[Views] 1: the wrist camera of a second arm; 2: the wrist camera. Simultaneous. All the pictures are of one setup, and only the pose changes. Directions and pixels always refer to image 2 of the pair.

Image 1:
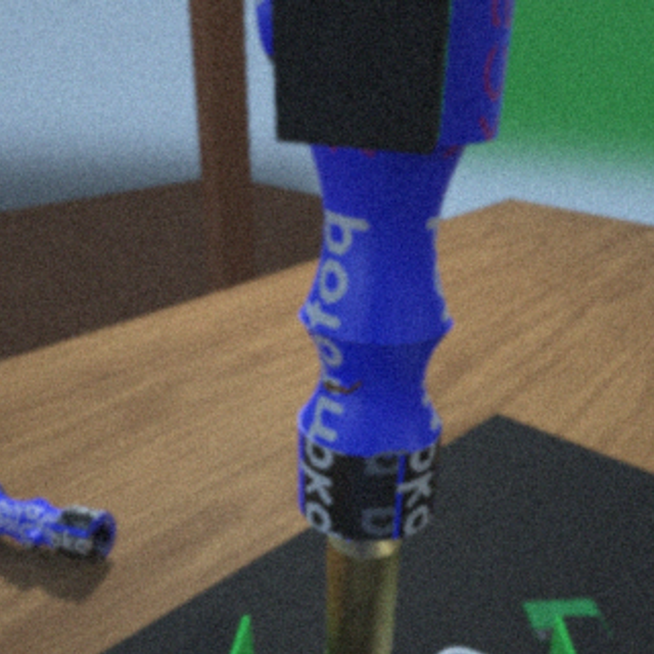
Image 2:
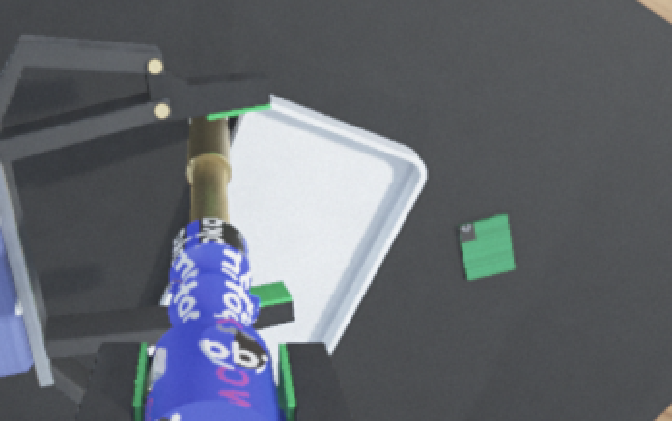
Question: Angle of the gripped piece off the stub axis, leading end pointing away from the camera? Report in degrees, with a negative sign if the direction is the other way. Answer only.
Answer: 0

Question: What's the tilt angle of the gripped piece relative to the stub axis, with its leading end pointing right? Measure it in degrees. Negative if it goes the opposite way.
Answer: 0
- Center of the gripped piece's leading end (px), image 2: (210, 253)
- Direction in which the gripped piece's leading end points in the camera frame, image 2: [0.01, -0.42, 0.91]

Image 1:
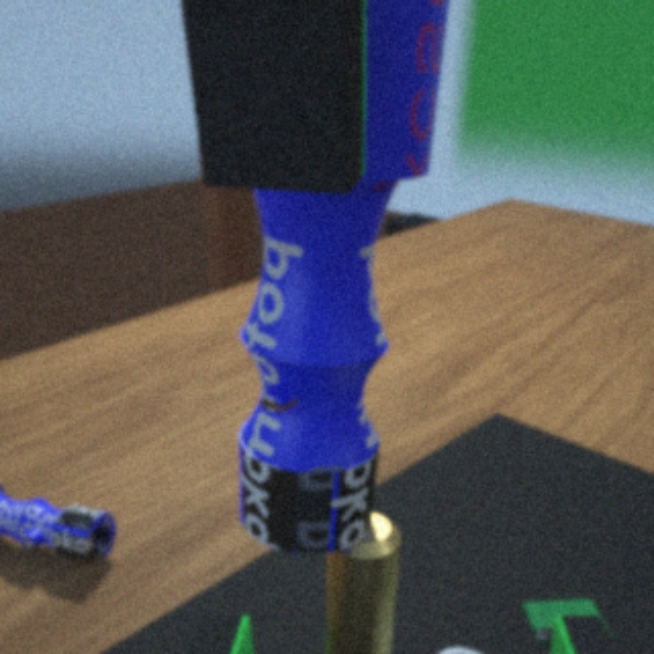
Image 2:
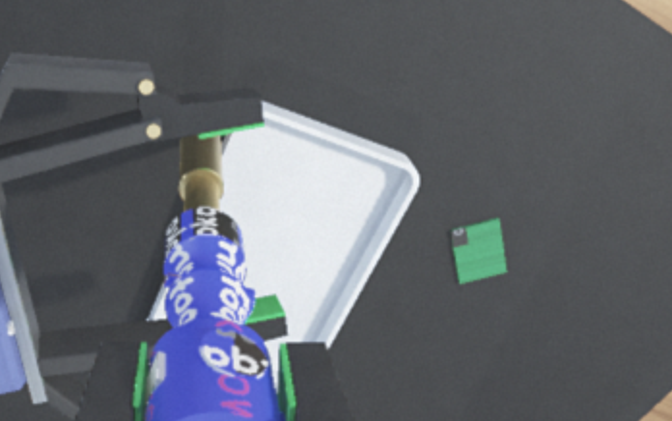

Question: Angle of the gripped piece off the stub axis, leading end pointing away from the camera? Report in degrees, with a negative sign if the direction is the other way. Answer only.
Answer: -2

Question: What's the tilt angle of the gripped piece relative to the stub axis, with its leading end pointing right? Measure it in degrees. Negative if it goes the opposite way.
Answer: -1
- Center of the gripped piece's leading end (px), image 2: (204, 241)
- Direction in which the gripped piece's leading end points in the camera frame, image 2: [-0.02, -0.48, 0.88]

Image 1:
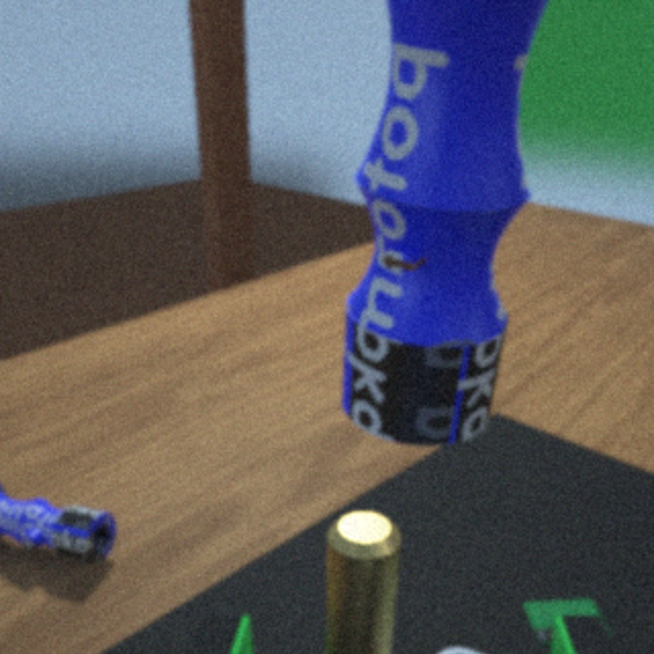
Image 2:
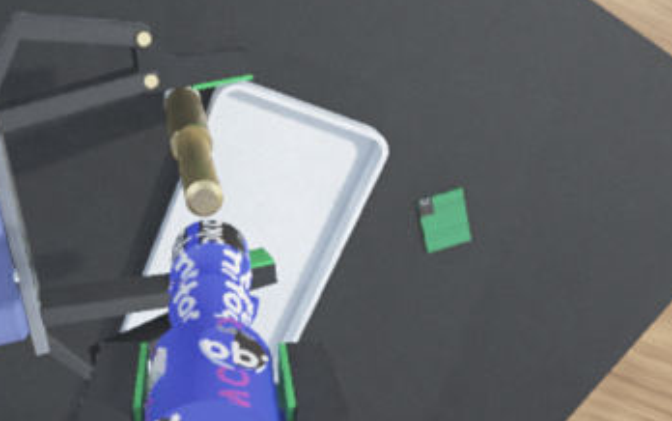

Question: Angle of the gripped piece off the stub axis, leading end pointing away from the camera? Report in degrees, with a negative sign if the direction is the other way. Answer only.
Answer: -1

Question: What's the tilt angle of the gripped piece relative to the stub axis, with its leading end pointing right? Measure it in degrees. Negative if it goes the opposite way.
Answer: 5
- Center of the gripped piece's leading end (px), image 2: (210, 253)
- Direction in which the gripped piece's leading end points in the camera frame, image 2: [0.01, -0.42, 0.91]

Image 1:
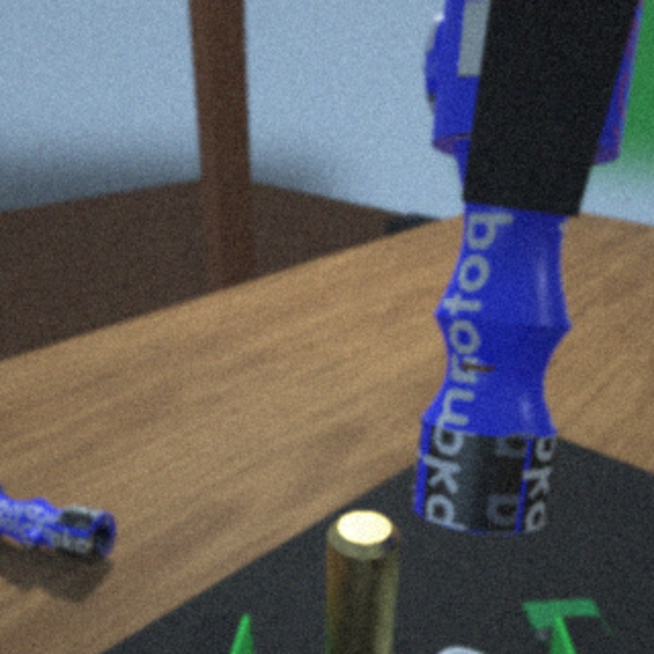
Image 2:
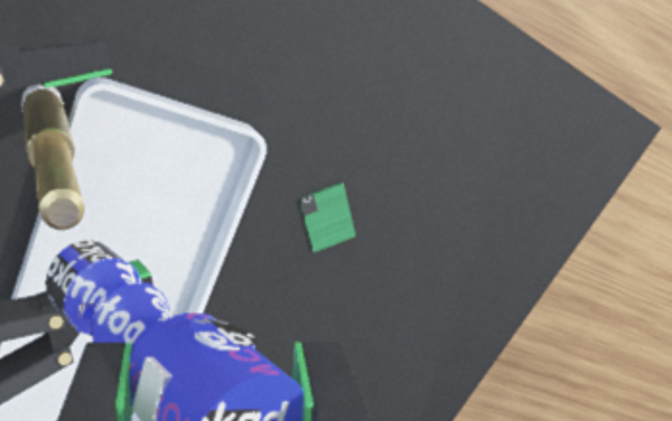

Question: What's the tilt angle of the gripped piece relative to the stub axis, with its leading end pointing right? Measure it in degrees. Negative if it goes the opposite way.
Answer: -17
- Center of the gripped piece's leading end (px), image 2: (82, 276)
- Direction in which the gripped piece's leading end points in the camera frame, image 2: [-0.51, -0.31, 0.81]
